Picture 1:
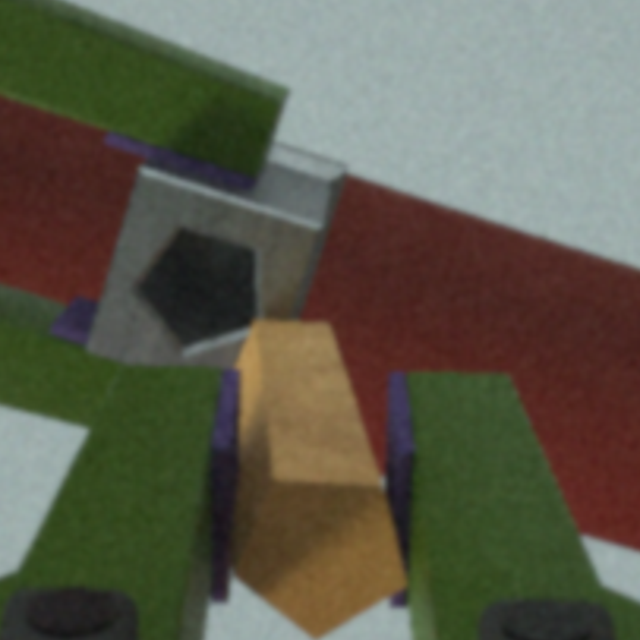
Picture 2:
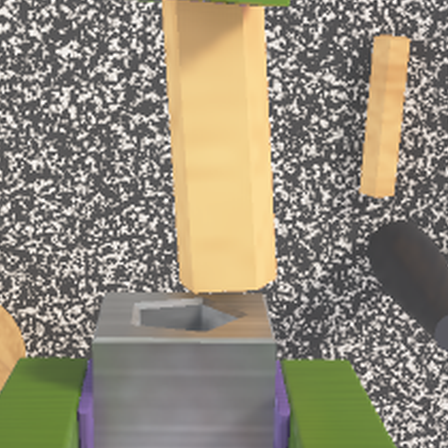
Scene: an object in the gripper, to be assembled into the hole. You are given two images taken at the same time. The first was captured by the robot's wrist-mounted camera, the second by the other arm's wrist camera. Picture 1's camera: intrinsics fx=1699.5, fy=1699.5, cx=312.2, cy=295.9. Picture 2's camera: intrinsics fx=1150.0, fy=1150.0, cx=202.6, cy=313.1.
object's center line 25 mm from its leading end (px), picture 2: (215, 65)
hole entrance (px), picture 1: (202, 289)
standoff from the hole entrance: 0.7 mm
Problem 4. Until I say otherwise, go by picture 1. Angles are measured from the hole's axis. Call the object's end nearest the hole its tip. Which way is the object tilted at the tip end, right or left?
Left
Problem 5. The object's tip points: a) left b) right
a
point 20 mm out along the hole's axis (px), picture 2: (186, 128)
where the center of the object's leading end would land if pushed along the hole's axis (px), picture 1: (289, 369)
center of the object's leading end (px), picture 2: (227, 283)
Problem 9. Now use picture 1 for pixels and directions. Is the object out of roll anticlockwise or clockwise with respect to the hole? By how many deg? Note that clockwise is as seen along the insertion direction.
anticlockwise, 13°
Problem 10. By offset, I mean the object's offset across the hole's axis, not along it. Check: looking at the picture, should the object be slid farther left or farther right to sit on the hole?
Farther left
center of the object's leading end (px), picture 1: (288, 371)
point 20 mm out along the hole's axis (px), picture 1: (178, 344)
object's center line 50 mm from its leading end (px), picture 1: (321, 547)
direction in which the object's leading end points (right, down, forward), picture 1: [-0.06, -0.19, 0.98]
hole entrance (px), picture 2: (184, 313)
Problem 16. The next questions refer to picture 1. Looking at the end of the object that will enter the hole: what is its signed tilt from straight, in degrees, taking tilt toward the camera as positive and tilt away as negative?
-4°
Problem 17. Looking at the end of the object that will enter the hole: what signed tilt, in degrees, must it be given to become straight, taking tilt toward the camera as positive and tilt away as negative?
4°
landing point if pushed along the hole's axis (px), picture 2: (227, 289)
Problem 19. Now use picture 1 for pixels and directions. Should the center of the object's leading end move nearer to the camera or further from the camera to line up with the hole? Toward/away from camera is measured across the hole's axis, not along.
nearer
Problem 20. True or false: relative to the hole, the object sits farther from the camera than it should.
True
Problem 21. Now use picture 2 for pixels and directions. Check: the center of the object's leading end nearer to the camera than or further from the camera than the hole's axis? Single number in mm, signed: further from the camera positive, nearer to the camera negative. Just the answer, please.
10.2
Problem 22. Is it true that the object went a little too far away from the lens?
Yes
